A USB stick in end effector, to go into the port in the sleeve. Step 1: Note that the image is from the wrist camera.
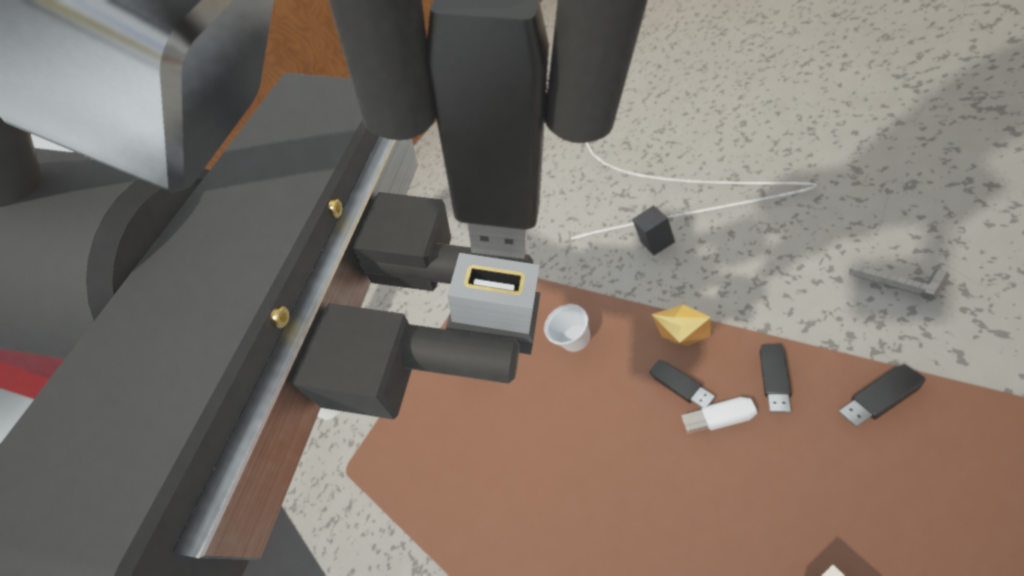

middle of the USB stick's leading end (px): (499, 248)
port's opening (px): (494, 279)
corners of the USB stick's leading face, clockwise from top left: (475, 237), (527, 243), (524, 259), (471, 253)
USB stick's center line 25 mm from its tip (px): (494, 161)
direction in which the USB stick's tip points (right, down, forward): [0.00, 0.54, 0.84]
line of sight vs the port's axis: 33.4°
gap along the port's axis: 9.3 mm
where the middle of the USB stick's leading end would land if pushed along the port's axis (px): (498, 271)
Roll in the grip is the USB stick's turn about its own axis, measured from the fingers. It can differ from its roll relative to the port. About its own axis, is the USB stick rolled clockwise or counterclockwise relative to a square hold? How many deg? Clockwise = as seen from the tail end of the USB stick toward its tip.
10.2° clockwise
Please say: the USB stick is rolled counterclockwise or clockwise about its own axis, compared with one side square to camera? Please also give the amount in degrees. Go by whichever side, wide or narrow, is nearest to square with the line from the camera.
12.1° clockwise
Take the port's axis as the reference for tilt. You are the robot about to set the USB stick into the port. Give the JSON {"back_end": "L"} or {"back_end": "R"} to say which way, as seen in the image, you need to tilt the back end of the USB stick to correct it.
{"back_end": "R"}
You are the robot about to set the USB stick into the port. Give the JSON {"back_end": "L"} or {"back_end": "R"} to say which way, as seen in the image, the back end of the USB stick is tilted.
{"back_end": "L"}
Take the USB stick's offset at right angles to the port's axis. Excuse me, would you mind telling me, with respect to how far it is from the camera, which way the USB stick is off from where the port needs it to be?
Too far from the camera
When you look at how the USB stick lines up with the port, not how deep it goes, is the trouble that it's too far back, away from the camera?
Yes
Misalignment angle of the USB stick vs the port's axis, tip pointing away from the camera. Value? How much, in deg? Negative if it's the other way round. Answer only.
-0.2
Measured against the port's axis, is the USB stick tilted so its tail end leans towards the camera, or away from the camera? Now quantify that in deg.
0.2° away
